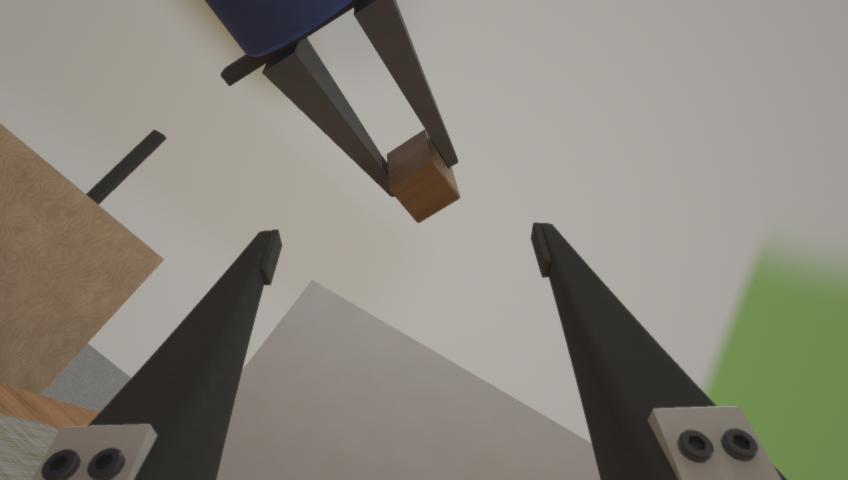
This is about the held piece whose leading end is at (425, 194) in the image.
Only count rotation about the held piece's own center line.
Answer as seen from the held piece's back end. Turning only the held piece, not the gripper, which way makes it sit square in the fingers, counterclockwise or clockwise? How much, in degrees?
Counterclockwise, 5°
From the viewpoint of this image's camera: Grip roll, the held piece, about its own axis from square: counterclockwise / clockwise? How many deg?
Counterclockwise, 5°
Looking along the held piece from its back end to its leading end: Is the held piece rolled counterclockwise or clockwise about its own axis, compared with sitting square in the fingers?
Clockwise
